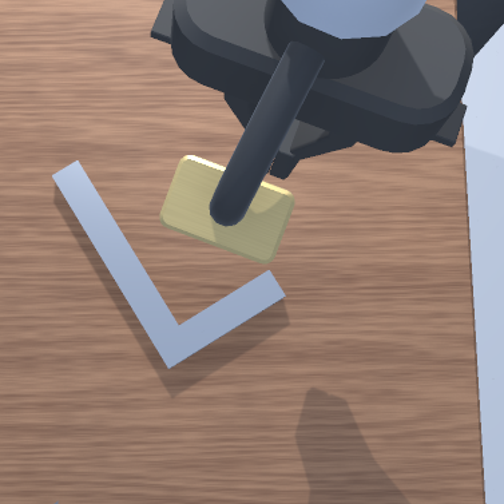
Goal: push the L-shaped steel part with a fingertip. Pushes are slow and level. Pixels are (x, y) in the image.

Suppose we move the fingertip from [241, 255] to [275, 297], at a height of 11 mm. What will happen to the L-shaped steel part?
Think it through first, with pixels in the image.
In the image, it goes mostly down.
The center of mass is at [157, 279].
The push's line passes right of the center of mass.
Pushing down, right of the center of mass, turns it clockwise.
Answer: It slides, and turns clockwise by about 20° (seen from above).
